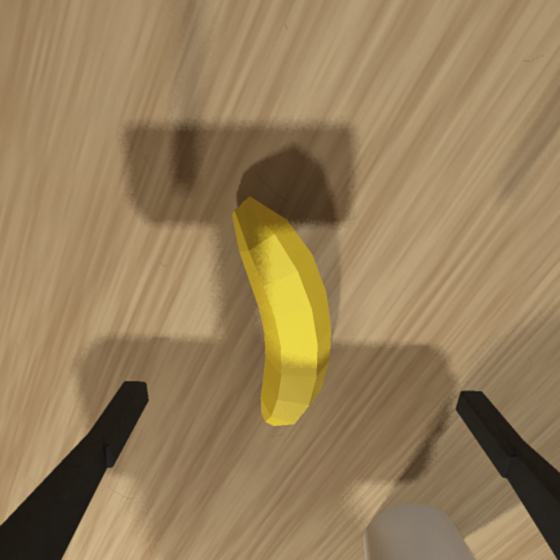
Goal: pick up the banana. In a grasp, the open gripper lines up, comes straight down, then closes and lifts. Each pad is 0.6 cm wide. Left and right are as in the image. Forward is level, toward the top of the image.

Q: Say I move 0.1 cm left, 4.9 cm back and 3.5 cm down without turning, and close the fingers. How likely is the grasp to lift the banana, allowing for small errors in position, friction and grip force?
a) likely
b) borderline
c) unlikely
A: c
